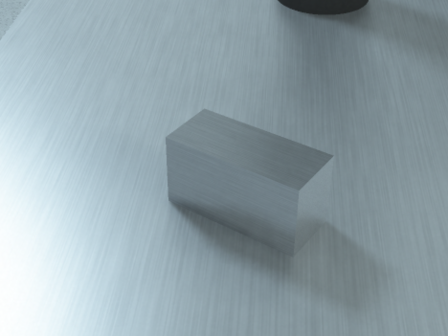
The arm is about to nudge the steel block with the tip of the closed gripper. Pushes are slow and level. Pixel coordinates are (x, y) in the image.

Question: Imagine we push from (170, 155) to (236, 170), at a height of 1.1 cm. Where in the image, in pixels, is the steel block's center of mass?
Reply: (246, 179)

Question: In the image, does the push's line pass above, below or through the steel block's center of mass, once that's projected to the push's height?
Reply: Above it

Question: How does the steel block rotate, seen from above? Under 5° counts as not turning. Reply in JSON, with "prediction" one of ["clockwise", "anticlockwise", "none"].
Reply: {"prediction": "clockwise"}
